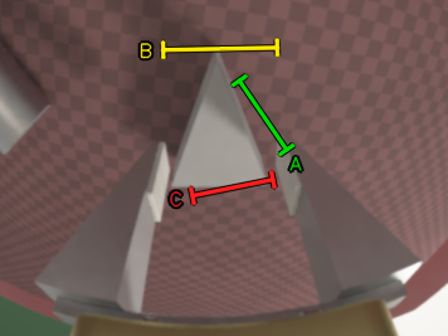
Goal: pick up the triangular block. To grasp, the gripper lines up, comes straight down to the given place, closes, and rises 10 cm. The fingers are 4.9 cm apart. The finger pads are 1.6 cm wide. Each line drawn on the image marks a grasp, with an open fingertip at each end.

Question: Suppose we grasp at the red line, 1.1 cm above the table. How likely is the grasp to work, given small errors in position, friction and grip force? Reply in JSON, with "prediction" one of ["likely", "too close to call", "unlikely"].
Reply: {"prediction": "unlikely"}
